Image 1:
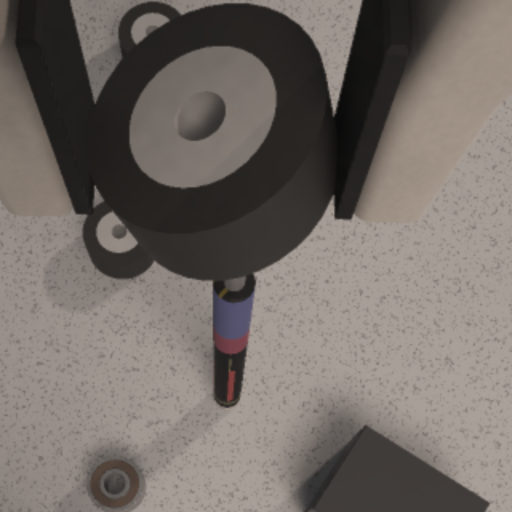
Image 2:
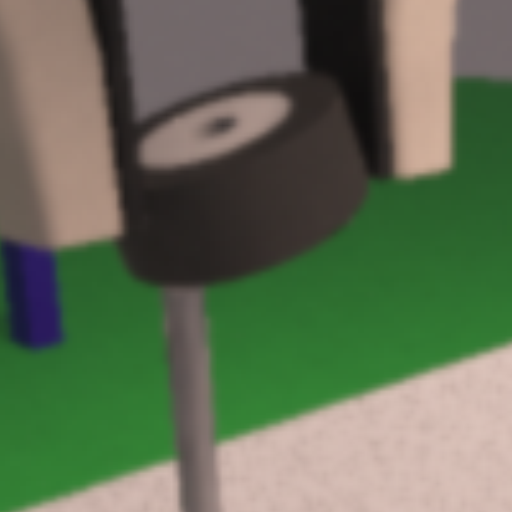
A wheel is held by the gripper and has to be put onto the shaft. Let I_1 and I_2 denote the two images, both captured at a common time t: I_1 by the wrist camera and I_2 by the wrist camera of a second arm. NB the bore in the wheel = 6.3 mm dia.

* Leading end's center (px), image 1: (230, 180)
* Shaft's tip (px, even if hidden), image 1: (245, 107)
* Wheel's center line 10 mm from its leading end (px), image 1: (206, 130)
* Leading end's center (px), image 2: (249, 226)
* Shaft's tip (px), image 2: (182, 287)
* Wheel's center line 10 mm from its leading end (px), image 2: (219, 148)
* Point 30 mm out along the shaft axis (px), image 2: (162, 50)
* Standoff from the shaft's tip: 11.7 mm
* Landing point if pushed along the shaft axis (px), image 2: (256, 324)
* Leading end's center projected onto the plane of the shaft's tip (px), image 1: (228, 228)

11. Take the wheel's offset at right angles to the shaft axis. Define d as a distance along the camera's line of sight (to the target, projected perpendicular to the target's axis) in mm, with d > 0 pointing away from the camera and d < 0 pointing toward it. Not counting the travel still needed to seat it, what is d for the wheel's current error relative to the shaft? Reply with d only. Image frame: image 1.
-20.5

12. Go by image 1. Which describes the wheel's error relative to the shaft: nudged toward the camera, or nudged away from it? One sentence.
It's nudged toward the camera.

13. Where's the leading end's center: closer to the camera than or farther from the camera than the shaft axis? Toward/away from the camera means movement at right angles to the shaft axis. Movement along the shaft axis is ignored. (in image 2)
Closer
